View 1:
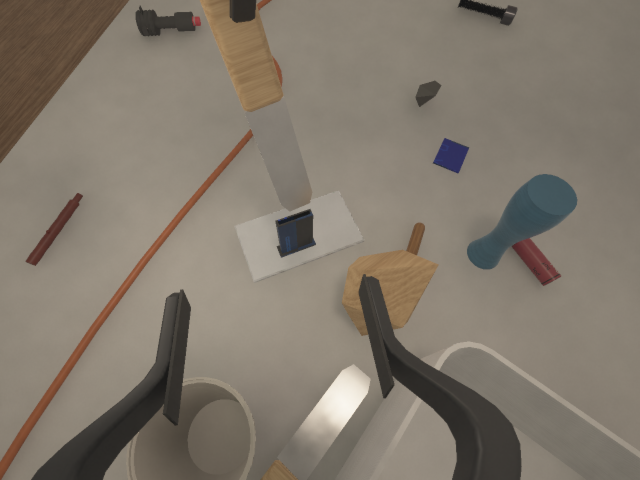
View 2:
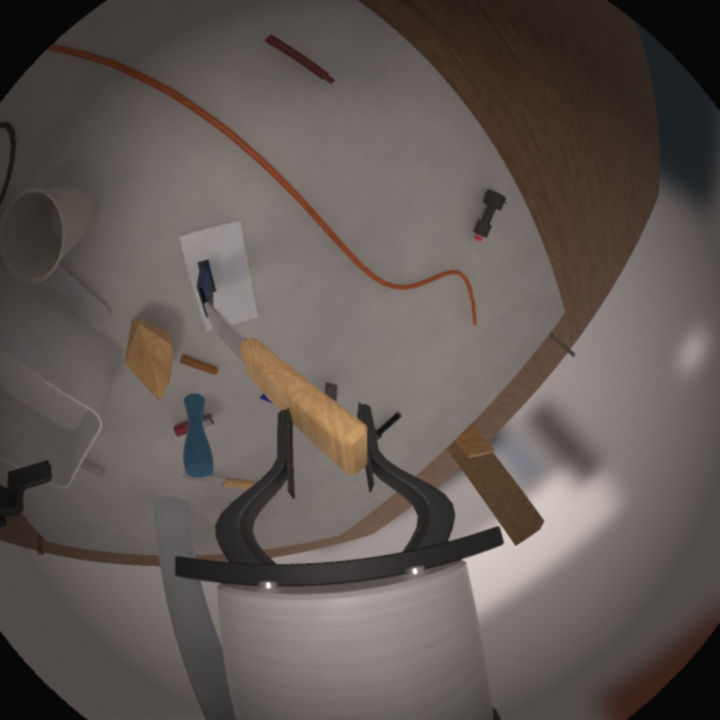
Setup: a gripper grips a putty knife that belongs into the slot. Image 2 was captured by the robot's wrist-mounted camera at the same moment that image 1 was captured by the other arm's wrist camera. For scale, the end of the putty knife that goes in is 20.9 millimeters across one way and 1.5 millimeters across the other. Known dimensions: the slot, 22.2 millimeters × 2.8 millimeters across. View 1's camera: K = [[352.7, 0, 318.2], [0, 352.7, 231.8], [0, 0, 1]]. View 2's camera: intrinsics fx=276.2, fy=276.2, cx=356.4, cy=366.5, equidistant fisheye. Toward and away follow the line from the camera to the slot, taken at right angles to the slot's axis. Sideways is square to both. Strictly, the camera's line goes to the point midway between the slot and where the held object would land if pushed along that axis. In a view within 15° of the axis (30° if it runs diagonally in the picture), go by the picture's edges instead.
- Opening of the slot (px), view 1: (294, 217)
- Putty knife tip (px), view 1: (299, 207)
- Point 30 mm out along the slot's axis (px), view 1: (292, 192)
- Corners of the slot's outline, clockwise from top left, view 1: (277, 221), (309, 210), (310, 213), (279, 224)
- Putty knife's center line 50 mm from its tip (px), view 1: (276, 141)
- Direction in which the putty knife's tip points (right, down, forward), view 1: [0.21, 0.65, 0.73]
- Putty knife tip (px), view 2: (207, 313)
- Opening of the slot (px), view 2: (204, 301)
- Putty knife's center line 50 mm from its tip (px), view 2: (234, 340)
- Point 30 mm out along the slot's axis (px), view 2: (203, 324)
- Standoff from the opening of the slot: 9 mm
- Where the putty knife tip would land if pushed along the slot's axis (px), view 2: (208, 306)
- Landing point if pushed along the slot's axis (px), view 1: (300, 214)
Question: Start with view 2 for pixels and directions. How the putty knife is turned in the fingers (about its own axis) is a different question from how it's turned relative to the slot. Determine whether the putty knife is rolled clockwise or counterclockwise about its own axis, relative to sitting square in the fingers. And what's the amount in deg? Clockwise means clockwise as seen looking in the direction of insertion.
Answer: Counterclockwise, 5 degrees
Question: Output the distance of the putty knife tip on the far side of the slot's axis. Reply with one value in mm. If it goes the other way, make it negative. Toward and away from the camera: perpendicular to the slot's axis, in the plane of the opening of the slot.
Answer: +4
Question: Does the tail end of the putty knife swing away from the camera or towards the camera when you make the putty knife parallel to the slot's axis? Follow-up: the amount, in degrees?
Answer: Away, 13 degrees
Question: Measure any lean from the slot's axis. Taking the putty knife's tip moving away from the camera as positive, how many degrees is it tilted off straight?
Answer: 13°
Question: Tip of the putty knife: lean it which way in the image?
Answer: Right
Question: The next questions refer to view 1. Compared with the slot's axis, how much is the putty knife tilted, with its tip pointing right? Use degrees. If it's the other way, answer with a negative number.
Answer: +12
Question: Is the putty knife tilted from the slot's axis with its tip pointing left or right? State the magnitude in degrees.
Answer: Right, 12 degrees
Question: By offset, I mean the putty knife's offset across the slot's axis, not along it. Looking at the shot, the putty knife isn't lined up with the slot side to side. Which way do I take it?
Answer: Left
